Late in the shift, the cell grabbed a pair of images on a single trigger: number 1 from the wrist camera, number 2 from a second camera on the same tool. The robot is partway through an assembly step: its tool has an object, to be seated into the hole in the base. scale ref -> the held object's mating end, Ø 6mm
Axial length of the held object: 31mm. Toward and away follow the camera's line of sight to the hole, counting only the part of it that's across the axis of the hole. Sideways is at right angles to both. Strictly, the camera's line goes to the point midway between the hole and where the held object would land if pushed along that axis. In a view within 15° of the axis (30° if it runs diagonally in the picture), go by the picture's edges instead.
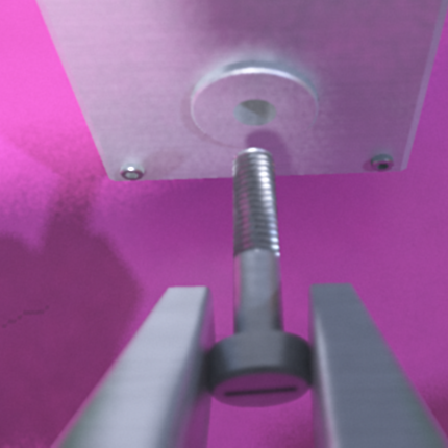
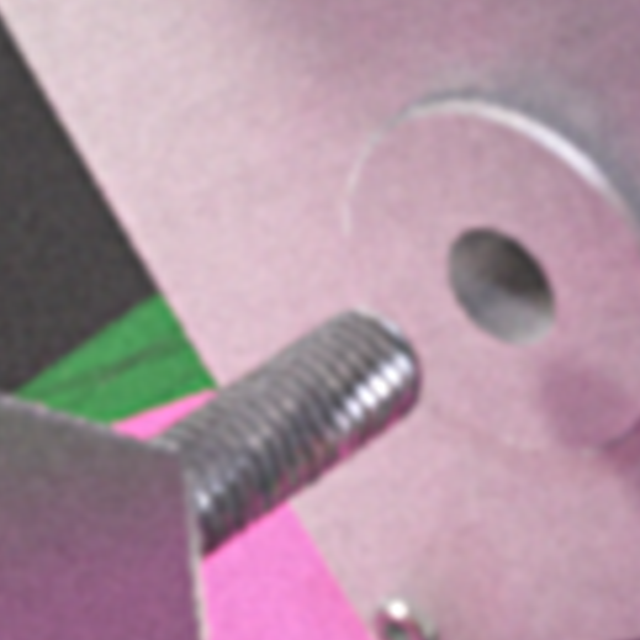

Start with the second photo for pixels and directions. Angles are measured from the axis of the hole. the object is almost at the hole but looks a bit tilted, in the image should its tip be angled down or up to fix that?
its tip should be angled up.
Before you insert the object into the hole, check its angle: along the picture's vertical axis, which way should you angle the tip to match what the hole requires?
Up
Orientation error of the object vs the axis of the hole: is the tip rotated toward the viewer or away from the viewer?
away
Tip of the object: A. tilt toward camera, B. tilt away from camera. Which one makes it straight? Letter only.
A
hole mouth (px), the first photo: (255, 112)
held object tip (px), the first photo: (253, 160)
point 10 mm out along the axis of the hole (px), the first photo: (255, 168)
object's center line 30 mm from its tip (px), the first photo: (260, 383)
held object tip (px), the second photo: (376, 362)
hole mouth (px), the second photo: (500, 286)
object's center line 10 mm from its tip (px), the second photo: (238, 456)
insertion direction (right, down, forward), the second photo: [0.52, -0.50, 0.70]
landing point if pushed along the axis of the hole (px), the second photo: (489, 272)
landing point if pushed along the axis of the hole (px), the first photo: (253, 109)
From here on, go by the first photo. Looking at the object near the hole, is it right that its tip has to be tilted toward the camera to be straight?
Yes
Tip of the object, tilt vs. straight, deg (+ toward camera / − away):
-4°
